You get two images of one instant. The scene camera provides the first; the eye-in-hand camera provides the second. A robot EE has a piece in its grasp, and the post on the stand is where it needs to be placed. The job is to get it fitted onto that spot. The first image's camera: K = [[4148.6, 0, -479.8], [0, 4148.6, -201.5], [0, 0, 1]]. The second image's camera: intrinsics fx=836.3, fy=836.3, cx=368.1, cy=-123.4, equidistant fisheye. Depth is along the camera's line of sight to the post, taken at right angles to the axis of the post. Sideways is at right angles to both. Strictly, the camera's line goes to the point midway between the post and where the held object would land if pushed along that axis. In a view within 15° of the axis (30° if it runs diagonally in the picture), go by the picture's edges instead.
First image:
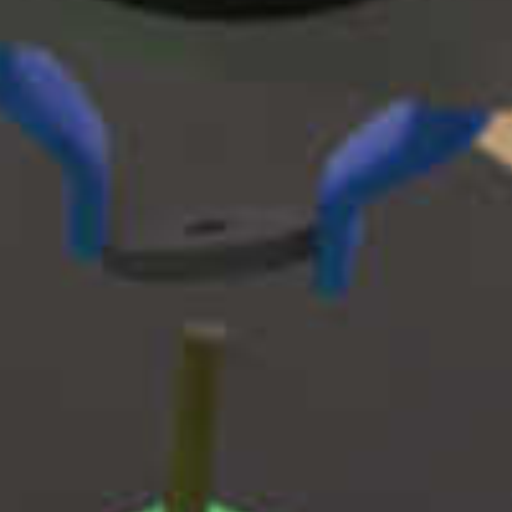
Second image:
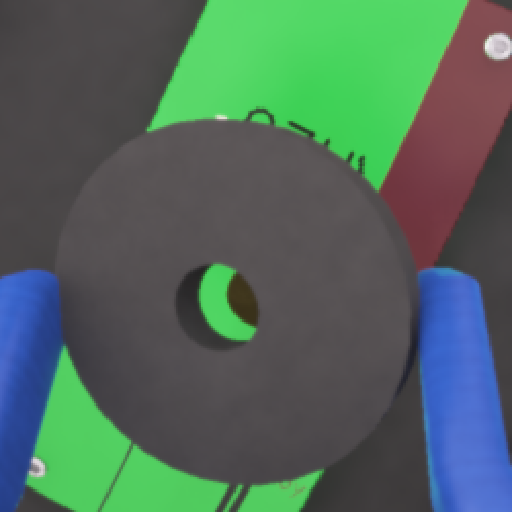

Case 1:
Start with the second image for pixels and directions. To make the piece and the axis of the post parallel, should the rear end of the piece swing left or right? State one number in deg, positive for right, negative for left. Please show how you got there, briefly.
Leading end at [238, 299]
10 mm back along its center line: [181, 321]
If it were straight, that would be at [216, 344]
The difference has a component of 41.1 px left
At about 14.66 px/mm, that's 41.1 / 14.66 = 2.8 mm
Its rear end leans asin(2.8 / 10) = 16° that way, so its leading end points right
Answer: 16

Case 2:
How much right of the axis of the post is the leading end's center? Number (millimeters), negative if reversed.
-1.7

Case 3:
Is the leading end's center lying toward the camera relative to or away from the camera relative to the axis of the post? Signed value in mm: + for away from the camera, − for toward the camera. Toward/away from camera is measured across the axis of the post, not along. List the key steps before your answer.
The second image: leading end at [238, 299], post at [261, 296]
The first image: leading end at [212, 257], post at [205, 330]
Let g be the gap along the axis, d the offset away from the second image's camera, and s the offset to the right in the second image
s ≈ -1.7 mm
In the second image it looks 1.0 mm out along the axis: 0.35 g + 0.94 d + 0.03 s = 1.0
In the first image it looks 10.0 mm out along the axis: 0.92 g - 0.34 d - 0.2 s = 10.0
Solving: g = 9.6 mm, d = -2.5 mm
Answer: -2.5
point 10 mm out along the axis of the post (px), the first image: [213, 263]
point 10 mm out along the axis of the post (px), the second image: [245, 334]
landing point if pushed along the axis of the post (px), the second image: [254, 266]
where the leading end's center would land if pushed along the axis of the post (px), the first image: [205, 322]

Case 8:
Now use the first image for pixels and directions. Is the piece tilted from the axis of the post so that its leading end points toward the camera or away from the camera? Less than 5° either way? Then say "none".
toward

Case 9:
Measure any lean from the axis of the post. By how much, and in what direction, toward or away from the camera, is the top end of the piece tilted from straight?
10° away from the camera

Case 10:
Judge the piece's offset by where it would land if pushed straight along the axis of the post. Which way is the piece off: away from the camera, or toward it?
away

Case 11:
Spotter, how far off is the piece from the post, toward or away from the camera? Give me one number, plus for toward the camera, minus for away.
-3.0 mm
